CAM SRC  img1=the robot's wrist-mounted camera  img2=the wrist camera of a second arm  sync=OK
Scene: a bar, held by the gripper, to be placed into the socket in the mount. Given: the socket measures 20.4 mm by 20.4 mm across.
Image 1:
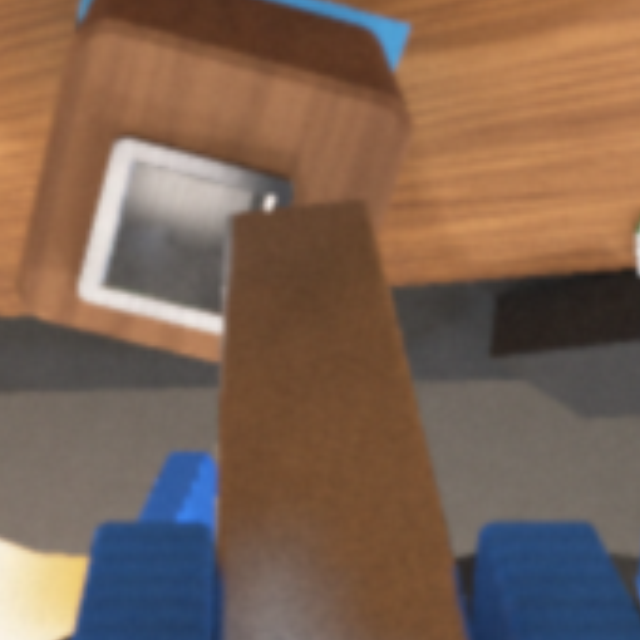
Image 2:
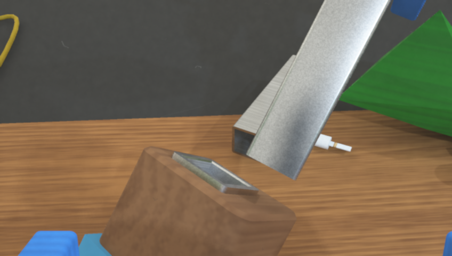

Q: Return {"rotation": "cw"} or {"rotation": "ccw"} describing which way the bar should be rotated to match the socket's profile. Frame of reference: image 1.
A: {"rotation": "cw"}
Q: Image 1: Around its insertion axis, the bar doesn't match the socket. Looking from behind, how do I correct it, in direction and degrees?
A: Clockwise by 23°
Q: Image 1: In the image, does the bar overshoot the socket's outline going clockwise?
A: No.
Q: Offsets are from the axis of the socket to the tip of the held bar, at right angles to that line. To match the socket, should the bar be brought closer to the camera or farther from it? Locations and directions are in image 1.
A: Farther
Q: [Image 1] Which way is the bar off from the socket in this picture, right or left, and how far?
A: Right, 17.3 mm
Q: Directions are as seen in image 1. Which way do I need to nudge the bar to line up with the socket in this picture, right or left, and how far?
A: Left, 17.3 mm
